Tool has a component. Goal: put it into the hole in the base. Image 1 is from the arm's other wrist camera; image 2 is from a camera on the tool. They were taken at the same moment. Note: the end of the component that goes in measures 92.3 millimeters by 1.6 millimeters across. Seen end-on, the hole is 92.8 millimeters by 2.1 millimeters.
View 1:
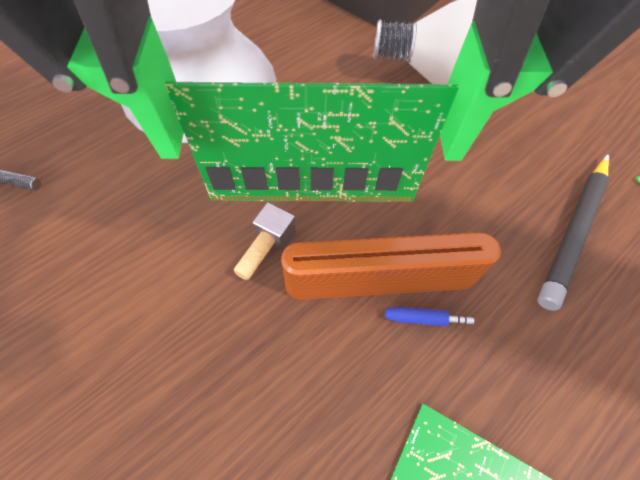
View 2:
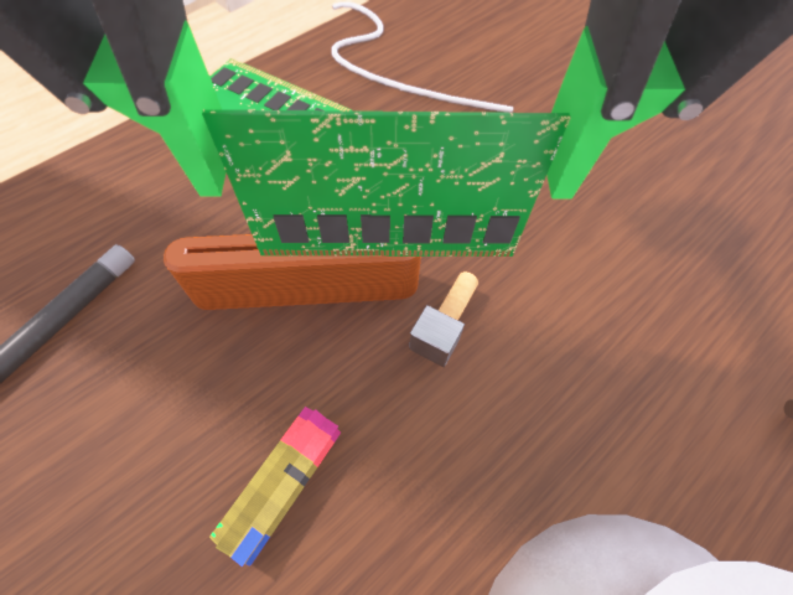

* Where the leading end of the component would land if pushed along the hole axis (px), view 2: x=387, y=281

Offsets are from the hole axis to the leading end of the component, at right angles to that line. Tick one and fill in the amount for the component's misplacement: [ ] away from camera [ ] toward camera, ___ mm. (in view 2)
Toward camera, 23.6 mm

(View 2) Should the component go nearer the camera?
No
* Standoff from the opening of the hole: 19.6 mm

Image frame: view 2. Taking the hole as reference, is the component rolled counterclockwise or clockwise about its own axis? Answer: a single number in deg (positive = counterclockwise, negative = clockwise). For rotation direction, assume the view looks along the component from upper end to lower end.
-4

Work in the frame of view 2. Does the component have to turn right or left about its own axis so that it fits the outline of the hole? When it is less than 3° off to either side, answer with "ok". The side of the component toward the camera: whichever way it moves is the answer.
Right
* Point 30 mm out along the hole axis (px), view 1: x=401, y=221
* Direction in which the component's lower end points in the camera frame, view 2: [-0.02, 0.47, 0.88]
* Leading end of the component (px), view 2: x=387, y=254
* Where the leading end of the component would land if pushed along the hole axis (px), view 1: x=312, y=221
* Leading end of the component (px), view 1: x=312, y=199
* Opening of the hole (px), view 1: x=388, y=253
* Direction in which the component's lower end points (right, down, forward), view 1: [-0.02, 0.47, 0.88]
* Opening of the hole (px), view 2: x=298, y=244

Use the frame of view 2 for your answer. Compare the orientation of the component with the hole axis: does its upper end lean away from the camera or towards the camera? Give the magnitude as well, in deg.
0°
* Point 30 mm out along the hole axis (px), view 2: x=285, y=198
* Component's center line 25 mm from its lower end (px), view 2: x=387, y=212
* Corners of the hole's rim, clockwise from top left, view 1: x=296, y=256, x=478, y=246, x=479, y=249, x=297, y=260
